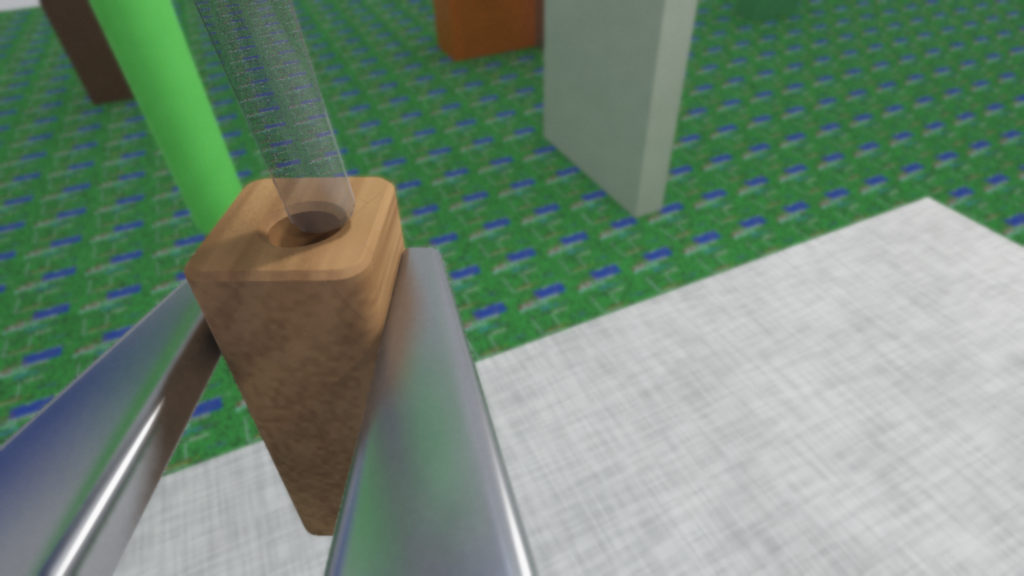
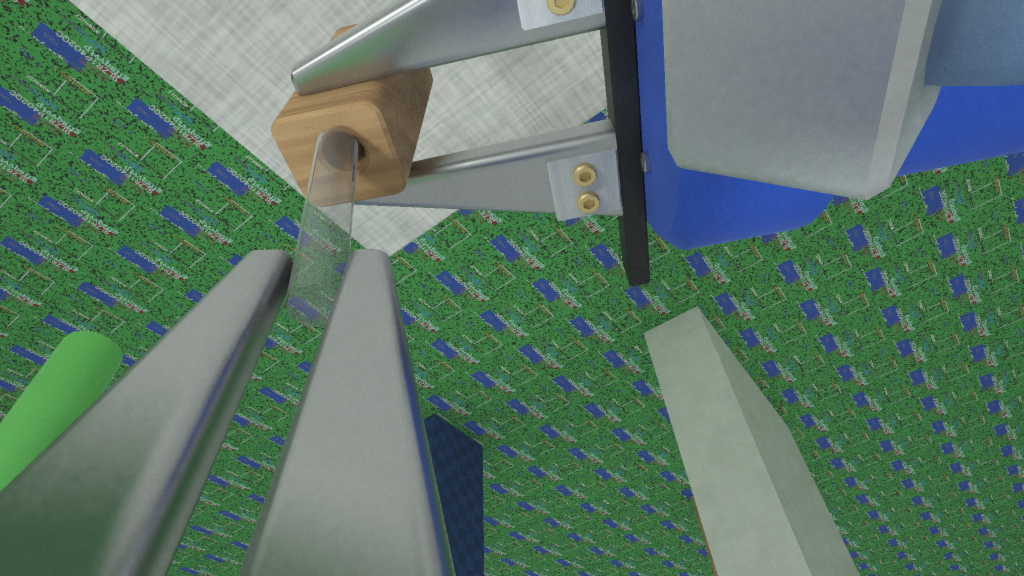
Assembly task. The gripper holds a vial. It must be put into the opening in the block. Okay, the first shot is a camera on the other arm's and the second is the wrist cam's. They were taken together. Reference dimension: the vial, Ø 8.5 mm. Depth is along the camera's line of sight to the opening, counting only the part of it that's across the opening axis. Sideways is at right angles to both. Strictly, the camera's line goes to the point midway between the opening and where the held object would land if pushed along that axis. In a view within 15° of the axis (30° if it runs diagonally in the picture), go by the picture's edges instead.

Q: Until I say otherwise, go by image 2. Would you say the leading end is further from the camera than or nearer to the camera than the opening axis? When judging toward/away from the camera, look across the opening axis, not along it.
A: Nearer

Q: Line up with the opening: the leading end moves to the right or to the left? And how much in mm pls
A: 2 mm right

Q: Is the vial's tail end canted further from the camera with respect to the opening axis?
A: No

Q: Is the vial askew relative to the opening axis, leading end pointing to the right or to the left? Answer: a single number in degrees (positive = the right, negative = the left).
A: -8

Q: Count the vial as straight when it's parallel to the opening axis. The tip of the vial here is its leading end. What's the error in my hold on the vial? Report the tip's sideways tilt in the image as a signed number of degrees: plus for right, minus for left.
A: -8°
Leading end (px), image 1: (324, 213)
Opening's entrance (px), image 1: (302, 222)
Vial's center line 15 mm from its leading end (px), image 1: (284, 107)
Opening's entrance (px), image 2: (343, 155)
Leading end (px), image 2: (337, 144)
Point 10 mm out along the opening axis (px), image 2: (332, 179)
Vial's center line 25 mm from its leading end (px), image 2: (329, 209)
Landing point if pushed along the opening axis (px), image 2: (339, 140)
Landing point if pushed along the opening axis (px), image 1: (327, 225)
